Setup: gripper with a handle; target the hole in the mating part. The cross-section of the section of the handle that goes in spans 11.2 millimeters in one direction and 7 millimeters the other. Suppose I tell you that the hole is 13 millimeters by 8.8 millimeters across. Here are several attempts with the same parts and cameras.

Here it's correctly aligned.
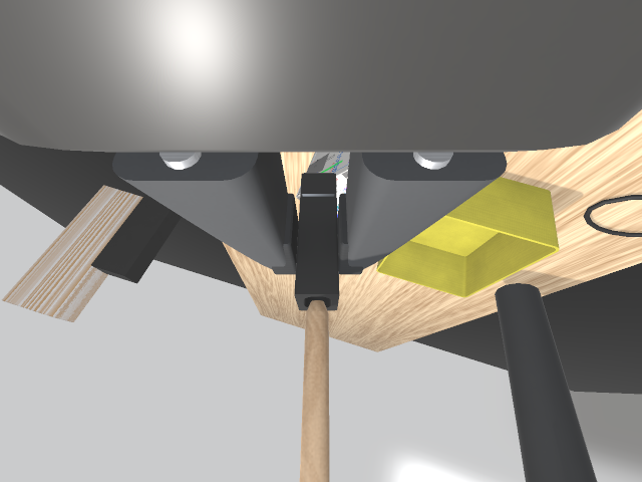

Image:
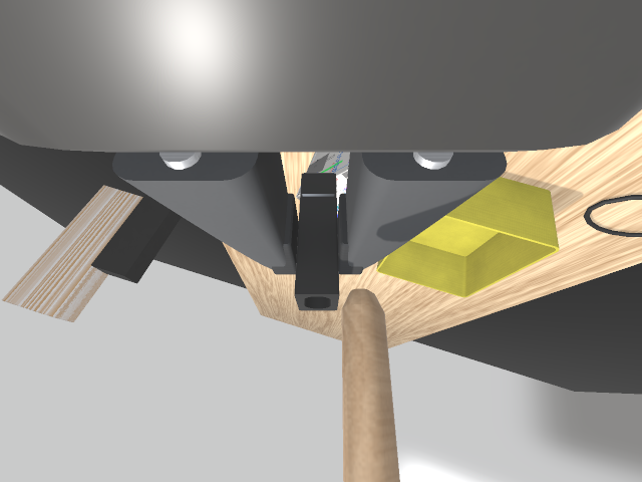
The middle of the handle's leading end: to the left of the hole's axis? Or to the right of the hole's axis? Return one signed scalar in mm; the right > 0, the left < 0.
+12
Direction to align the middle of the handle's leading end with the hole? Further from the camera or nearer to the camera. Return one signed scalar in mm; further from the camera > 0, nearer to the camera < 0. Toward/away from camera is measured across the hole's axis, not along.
+26
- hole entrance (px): (317, 303)

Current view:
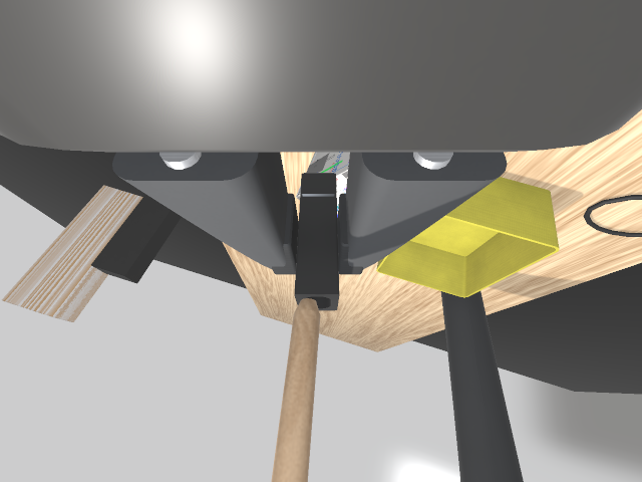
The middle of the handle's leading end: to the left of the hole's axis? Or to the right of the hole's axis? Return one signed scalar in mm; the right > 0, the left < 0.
-3
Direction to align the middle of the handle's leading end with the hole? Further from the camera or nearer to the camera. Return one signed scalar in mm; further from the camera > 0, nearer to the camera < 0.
+10
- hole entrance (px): (317, 303)

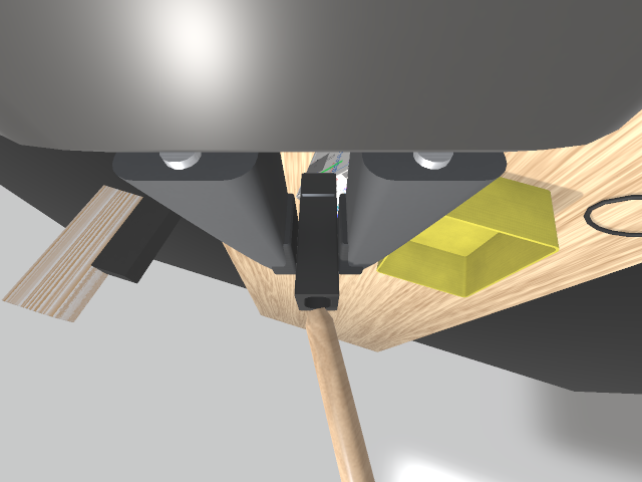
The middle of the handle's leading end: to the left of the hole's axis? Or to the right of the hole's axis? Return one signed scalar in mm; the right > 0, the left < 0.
0
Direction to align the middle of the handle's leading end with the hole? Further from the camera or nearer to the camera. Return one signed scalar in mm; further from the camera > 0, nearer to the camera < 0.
-1
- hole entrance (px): (317, 303)

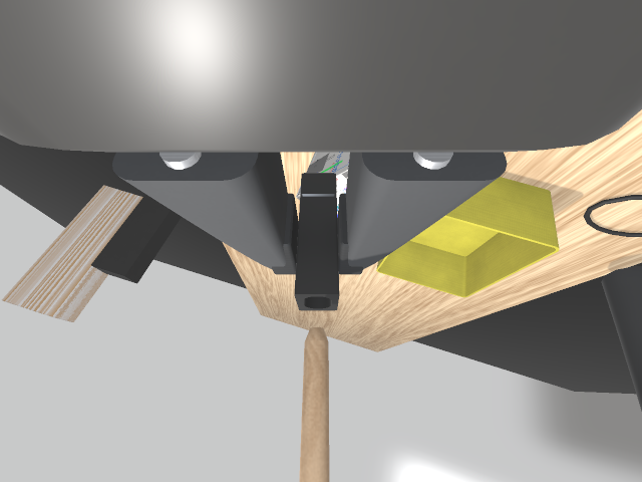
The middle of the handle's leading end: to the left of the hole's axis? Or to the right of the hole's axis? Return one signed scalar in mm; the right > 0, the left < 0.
0
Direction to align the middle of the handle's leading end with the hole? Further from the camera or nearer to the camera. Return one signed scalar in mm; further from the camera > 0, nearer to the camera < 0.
0
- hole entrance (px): (317, 303)

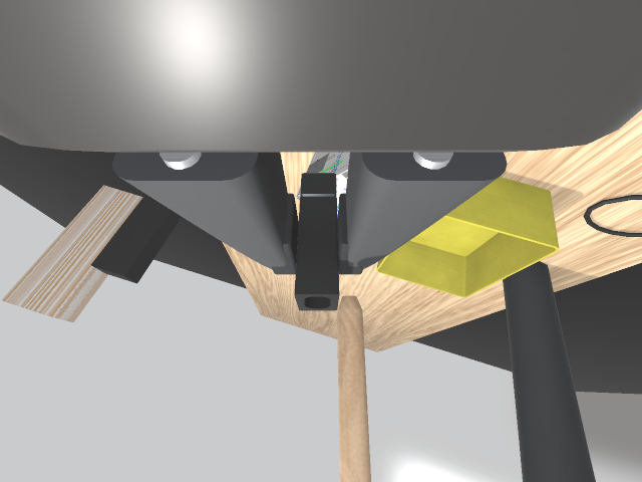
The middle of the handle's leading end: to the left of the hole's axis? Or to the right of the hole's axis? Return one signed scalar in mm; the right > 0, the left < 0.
+10
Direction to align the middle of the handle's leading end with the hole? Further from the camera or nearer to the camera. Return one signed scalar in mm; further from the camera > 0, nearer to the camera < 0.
+7
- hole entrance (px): (317, 303)

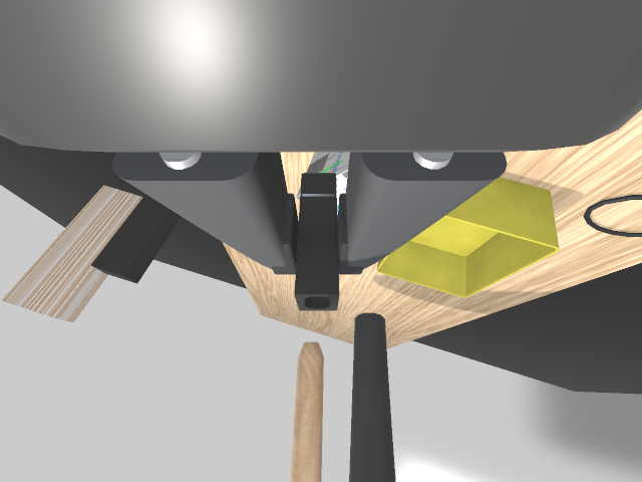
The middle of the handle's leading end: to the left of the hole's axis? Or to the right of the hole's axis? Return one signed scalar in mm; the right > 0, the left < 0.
-2
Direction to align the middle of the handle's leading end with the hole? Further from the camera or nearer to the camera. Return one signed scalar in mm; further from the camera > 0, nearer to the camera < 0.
-2
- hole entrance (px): (317, 303)
